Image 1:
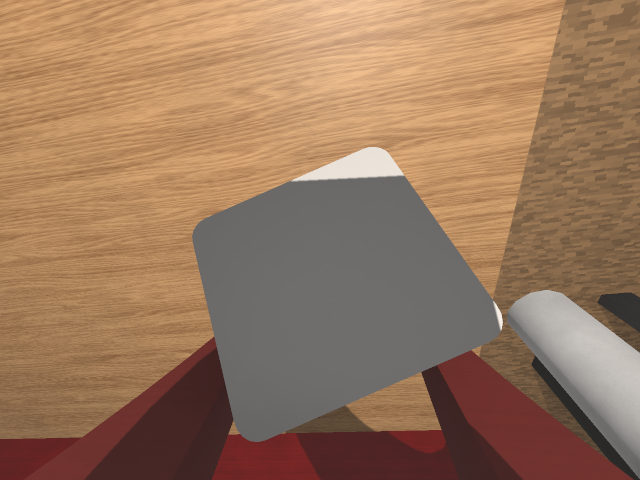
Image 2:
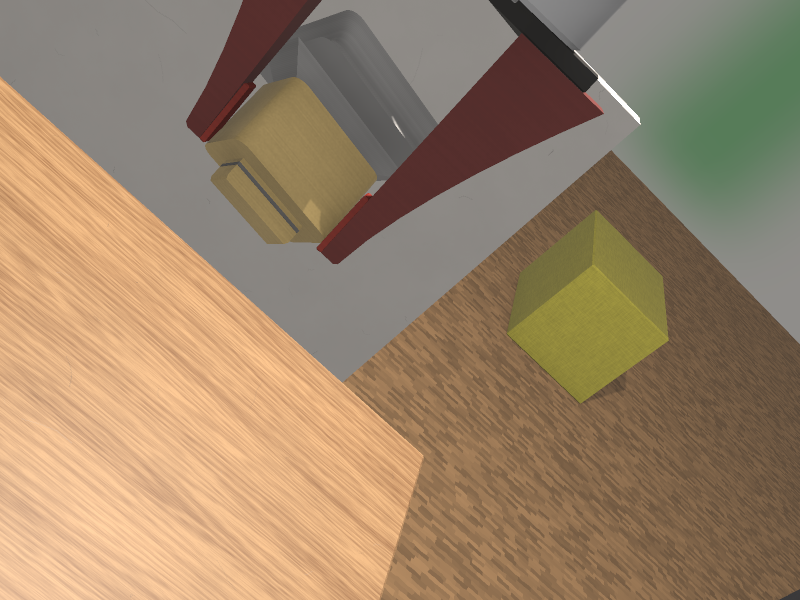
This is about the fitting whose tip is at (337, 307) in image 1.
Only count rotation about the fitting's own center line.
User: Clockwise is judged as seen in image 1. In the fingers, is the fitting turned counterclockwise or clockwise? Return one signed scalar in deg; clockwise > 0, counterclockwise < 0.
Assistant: -25

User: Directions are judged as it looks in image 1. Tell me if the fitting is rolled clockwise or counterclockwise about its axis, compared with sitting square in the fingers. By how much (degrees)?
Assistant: 25° counterclockwise
